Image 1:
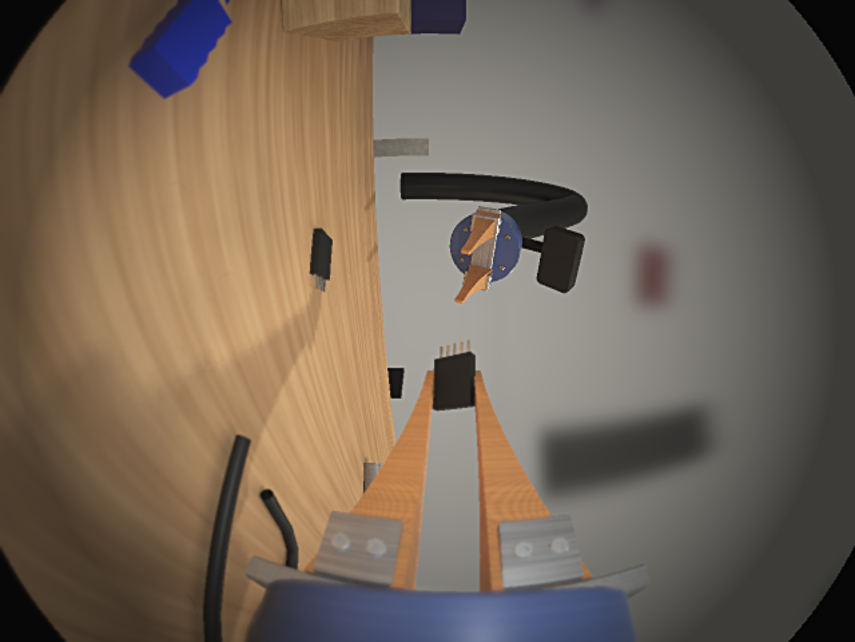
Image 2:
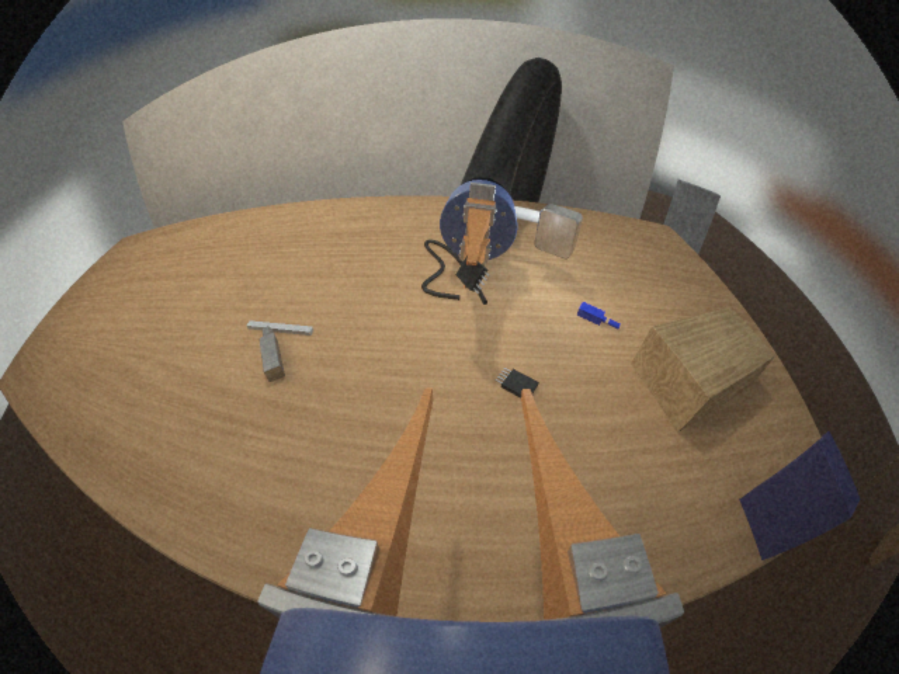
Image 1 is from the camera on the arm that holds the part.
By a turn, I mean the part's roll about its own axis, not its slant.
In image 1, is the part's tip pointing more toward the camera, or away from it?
Away
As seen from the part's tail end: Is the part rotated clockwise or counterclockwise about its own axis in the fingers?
Counterclockwise
